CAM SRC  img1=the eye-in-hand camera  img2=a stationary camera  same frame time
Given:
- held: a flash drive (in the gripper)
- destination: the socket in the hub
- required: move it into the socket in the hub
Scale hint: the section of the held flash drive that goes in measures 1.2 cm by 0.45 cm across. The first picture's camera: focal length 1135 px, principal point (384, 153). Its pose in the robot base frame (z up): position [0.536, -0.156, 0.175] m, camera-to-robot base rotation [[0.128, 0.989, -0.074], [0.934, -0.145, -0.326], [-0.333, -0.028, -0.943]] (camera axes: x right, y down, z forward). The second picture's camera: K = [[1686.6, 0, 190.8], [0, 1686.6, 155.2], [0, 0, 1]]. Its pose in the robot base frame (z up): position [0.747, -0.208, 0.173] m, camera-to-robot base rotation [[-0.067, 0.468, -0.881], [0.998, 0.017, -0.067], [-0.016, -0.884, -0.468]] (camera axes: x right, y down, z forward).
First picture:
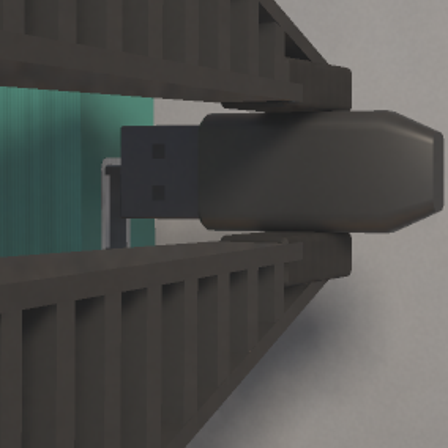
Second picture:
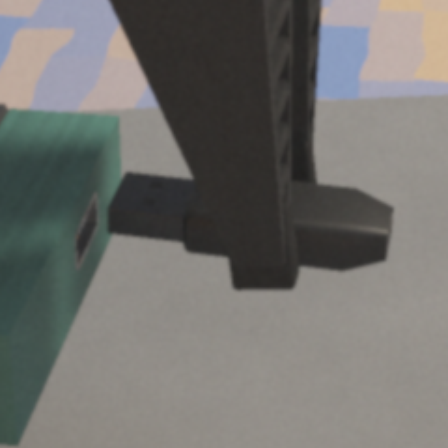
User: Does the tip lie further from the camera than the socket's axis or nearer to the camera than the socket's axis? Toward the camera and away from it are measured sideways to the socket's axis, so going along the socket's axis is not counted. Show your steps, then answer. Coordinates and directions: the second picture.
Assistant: The second picture: tip at (116, 202), socket at (86, 230)
The first picture: tip at (128, 172), socket at (115, 211)
Let g be the gap along the axis, d the offset away from the second picture's camera, and s the offset downward in the second picture
s ≈ -4.7 mm
In the second picture it looks 4.1 mm out along the axis: 0.97 g + 0.23 d = 4.1
In the first picture it looks -5.1 mm across the axis (down is positive): -0.87 d + 0.5 s = -5.1
Solving: g = 3.5 mm, d = 3.2 mm
=> further
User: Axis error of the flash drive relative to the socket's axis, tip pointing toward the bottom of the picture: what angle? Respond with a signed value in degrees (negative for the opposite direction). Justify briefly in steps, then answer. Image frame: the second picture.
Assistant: Tip at (116, 202)
30 mm back along its center line: (309, 224)
If it were straight, that would be at (310, 217)
The difference has a component of 7.3 px toward the bottom of the picture
At about 6.65 px/mm, that's 7.3 / 6.65 = 1.1 mm
Its rear end leans asin(1.1 / 30) = 2° that way, so its tip points toward the top of the picture
=> -2
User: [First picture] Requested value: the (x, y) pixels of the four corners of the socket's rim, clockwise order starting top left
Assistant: (104, 164), (125, 165), (126, 256), (105, 259)
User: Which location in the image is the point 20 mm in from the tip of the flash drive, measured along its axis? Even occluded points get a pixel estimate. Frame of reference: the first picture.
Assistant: (269, 171)
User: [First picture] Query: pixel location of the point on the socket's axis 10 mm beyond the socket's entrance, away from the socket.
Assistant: (181, 210)
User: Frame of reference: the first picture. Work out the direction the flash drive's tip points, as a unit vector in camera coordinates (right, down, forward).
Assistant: [-0.95, 0.01, 0.30]
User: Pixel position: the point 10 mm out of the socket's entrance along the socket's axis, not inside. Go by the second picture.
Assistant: (151, 235)
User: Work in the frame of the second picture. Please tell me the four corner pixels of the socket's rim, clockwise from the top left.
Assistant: (95, 196), (97, 224), (77, 265), (75, 237)
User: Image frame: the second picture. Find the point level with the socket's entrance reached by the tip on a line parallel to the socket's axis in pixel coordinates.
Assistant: (94, 200)
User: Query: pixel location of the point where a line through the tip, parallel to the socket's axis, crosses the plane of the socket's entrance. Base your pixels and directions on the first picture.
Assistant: (105, 172)
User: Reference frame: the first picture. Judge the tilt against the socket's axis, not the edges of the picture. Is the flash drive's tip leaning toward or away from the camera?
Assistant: It's leaning toward the camera.
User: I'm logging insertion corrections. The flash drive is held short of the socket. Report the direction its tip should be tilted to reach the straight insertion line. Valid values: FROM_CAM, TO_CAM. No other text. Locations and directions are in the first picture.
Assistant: FROM_CAM
